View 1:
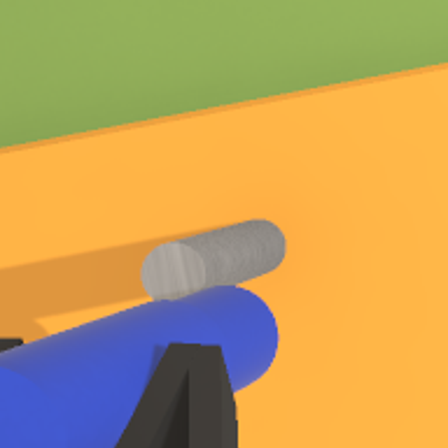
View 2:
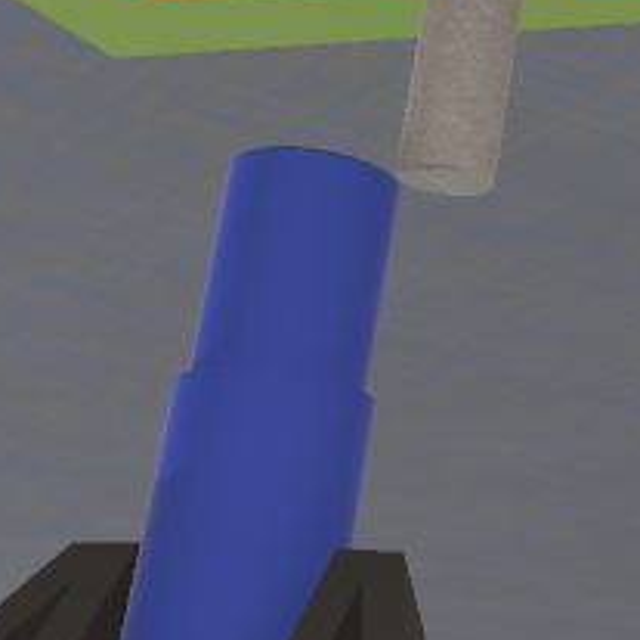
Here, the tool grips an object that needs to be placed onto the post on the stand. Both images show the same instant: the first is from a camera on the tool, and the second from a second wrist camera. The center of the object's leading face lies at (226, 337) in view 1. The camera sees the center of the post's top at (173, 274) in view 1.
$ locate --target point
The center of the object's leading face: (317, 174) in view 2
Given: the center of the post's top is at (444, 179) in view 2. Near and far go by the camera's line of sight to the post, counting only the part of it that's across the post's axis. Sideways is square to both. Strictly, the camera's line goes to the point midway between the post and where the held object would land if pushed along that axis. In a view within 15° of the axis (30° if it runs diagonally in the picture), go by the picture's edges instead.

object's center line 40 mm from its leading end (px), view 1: (43, 421)
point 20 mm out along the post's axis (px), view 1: (88, 302)
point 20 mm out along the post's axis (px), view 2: (400, 447)
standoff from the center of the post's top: 2.2 mm
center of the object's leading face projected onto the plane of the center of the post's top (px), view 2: (322, 145)
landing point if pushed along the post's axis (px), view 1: (233, 333)

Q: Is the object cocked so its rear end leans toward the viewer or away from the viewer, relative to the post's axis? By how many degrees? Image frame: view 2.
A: 0.0°

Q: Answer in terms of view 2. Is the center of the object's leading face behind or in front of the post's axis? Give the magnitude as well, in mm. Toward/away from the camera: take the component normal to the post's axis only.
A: in front, 3.3 mm

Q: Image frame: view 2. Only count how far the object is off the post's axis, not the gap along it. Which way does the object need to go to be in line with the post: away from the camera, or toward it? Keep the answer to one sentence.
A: It needs to go away from the camera.
